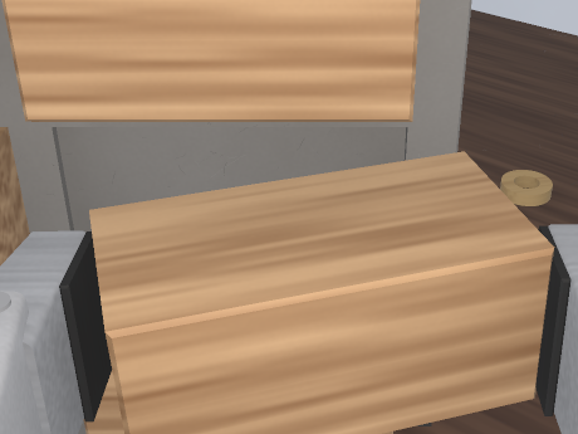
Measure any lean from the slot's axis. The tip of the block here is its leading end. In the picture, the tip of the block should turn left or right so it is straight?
right
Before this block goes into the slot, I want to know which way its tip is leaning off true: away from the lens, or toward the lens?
Away from the lens
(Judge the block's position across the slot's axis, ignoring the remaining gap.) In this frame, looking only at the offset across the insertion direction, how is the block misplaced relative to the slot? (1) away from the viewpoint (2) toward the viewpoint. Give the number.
2
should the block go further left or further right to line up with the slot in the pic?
further left
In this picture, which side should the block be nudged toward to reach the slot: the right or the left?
It should be nudged toward the left.
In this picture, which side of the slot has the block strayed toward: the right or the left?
It has strayed toward the right.
